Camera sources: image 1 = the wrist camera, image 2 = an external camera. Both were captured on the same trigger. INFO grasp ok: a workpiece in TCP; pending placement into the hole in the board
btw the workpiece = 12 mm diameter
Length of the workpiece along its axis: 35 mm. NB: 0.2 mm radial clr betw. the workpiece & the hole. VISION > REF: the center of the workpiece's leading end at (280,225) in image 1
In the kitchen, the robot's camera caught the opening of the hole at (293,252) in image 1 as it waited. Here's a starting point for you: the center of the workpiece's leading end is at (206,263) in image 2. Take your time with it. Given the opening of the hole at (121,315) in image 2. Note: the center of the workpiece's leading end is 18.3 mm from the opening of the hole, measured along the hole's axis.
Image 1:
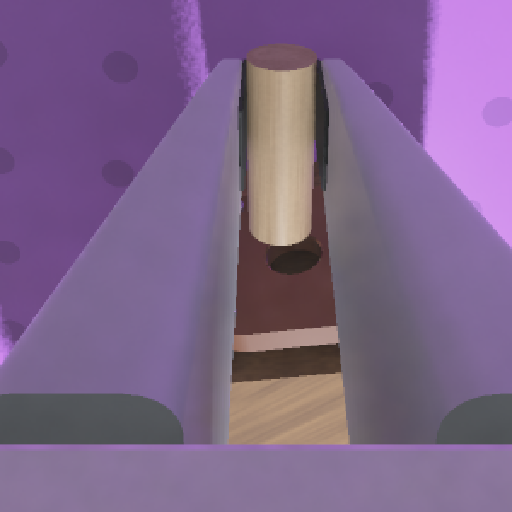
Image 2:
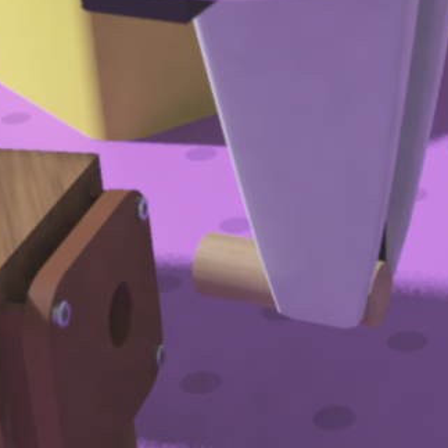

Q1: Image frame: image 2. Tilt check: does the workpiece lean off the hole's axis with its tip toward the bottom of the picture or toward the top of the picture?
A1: Up
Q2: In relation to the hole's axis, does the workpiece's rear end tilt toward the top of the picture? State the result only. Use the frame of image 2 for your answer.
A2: No
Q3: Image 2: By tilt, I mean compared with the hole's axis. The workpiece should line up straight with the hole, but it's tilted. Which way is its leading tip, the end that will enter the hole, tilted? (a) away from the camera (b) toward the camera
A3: a
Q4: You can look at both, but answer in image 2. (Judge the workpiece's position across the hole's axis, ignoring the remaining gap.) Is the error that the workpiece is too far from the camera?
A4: No
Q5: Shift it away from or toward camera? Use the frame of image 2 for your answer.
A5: Away
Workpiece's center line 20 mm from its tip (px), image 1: (281,134)
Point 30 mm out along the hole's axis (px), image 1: (273,139)
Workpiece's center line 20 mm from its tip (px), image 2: (304,281)
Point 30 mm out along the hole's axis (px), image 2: (270,326)
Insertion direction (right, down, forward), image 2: [-0.98, -0.05, 0.21]
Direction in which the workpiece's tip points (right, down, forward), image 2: [-0.94, -0.14, 0.32]
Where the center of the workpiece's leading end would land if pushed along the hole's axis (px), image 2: (114,257)
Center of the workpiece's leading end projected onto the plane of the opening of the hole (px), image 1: (293,295)
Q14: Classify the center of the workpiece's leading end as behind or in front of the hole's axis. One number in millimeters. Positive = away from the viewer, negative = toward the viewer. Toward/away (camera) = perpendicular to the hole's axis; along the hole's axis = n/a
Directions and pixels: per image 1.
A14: -12.5
